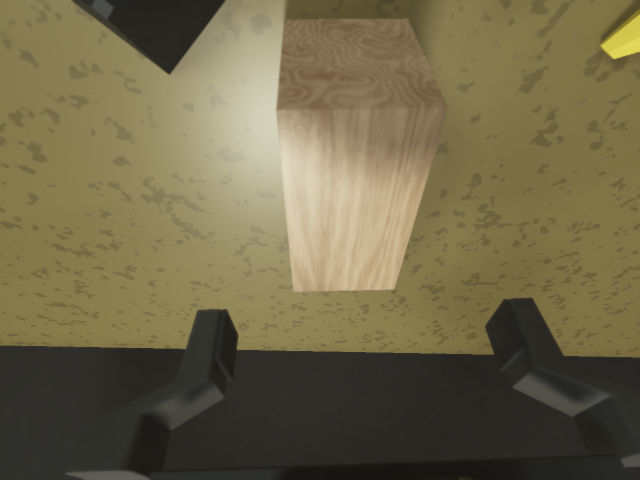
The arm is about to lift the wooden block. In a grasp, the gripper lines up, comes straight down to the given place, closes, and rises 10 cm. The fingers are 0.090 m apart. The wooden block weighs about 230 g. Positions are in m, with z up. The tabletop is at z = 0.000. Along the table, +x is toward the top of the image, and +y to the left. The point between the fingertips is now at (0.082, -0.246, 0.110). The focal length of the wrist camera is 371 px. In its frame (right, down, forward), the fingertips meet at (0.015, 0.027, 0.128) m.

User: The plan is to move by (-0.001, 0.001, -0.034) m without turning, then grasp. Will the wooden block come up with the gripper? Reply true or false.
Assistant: false

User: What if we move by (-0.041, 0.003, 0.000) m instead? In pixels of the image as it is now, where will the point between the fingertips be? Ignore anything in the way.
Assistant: (348, 362)

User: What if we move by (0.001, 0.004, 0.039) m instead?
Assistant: (361, 442)

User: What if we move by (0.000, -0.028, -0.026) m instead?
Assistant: (428, 256)

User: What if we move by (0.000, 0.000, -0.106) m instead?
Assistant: (342, 136)
